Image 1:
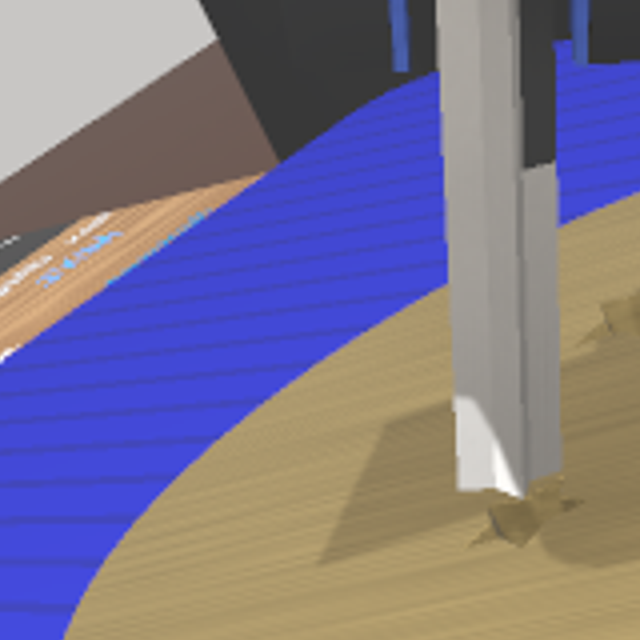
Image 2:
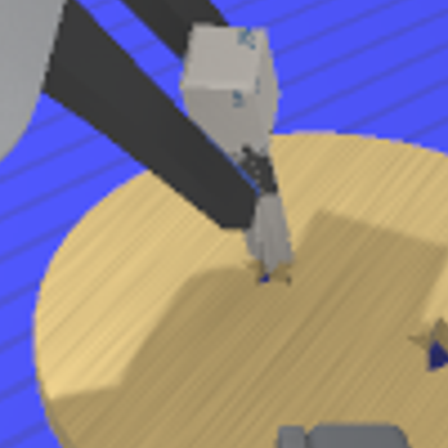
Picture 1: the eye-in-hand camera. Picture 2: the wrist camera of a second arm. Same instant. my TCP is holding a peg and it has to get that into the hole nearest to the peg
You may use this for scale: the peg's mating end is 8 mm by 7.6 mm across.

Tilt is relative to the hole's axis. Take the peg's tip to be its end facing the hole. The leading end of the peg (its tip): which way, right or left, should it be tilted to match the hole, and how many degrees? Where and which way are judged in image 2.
Left, 9°
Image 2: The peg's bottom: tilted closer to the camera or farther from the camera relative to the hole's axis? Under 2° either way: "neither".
Farther
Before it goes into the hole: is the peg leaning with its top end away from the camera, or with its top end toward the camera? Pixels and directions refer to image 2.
toward
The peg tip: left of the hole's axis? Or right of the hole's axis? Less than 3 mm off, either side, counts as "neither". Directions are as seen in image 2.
neither
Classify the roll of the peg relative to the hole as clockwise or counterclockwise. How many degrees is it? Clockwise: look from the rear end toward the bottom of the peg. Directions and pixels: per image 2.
20° counterclockwise
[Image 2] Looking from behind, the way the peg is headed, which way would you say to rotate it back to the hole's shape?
Clockwise.
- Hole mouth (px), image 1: (524, 515)
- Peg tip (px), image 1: (504, 472)
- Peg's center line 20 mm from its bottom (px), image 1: (496, 222)
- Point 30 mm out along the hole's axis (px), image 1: (349, 155)
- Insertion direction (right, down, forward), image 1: [0.40, 0.83, 0.39]
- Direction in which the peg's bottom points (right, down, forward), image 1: [0.02, 0.85, 0.52]
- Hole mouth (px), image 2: (271, 267)
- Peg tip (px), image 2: (273, 252)
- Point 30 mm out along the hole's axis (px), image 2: (282, 134)
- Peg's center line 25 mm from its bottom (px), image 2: (255, 182)
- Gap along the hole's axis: 3.7 mm
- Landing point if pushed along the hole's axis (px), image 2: (271, 268)
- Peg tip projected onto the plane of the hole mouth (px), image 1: (524, 513)
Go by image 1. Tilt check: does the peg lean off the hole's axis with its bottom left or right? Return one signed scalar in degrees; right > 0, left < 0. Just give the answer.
-21
